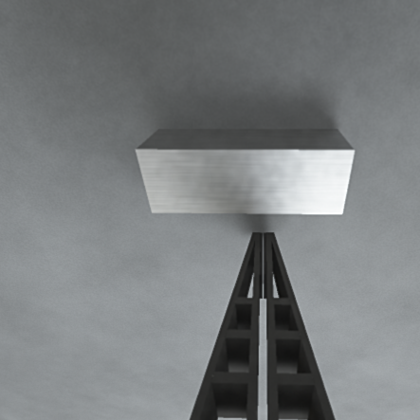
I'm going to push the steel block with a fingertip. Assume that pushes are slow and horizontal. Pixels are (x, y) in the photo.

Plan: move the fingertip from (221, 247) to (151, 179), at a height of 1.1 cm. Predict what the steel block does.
It slides, and turns clockwise by about 20° (seen from above).
